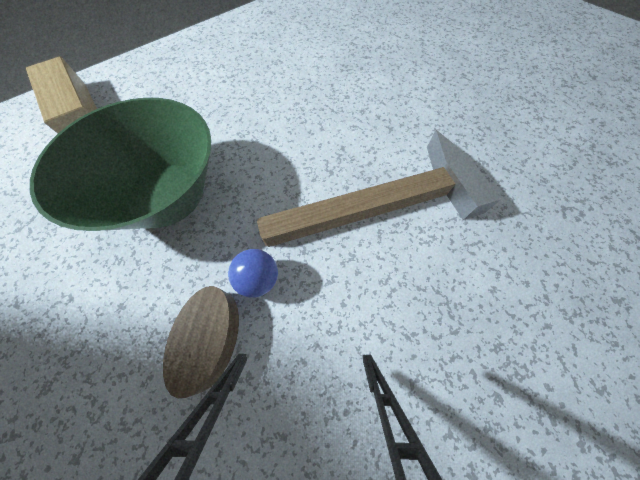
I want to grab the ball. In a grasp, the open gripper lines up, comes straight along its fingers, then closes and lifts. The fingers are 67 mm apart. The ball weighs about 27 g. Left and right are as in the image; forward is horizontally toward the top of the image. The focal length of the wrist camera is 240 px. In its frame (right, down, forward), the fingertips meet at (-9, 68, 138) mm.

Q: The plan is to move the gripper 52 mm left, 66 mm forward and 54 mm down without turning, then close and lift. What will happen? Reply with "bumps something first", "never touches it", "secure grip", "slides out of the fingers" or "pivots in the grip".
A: secure grip

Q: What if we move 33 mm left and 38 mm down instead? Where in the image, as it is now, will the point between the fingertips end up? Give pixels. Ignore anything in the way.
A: (263, 355)

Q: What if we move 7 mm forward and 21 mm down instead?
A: (307, 344)

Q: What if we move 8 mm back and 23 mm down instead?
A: (306, 369)

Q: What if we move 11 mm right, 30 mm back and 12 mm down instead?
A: (324, 414)
